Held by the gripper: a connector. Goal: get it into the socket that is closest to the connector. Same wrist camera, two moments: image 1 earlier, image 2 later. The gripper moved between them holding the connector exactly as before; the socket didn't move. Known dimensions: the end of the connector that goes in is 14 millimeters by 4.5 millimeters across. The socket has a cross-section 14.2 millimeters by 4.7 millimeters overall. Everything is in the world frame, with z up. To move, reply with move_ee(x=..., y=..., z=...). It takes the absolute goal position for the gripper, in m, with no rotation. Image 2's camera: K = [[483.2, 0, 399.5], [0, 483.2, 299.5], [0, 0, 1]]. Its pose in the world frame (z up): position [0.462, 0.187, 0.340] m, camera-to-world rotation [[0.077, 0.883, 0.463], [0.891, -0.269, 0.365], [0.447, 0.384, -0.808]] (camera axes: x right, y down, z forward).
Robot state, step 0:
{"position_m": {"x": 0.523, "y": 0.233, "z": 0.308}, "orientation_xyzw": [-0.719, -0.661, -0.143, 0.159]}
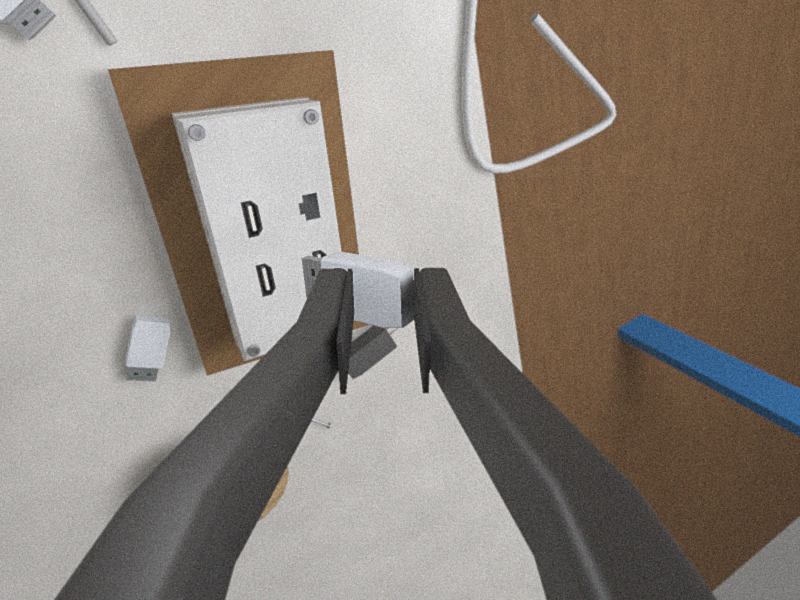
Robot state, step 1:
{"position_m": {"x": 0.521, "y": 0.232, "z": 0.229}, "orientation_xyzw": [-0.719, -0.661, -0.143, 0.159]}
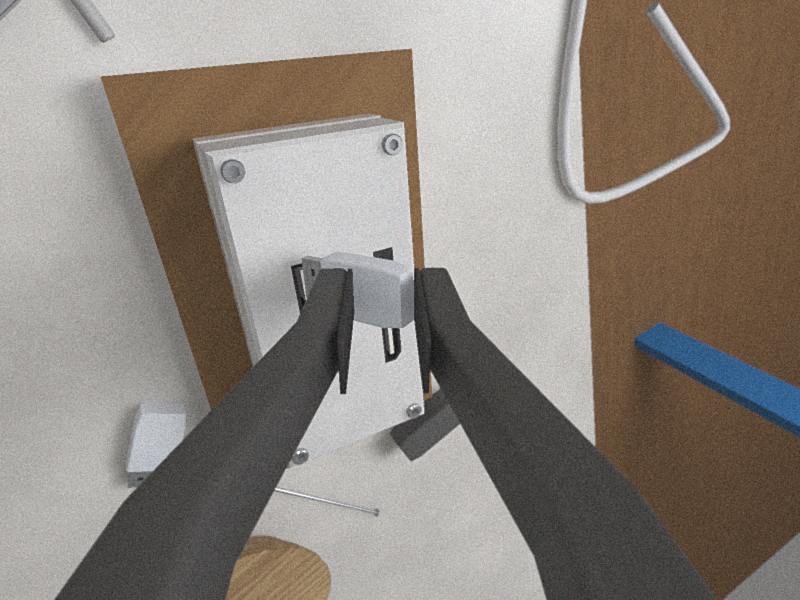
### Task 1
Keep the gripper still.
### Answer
move_ee(x=0.521, y=0.232, z=0.229)
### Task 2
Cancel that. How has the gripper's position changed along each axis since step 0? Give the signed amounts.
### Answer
{"x": -0.002, "y": -0.001, "z": -0.079}
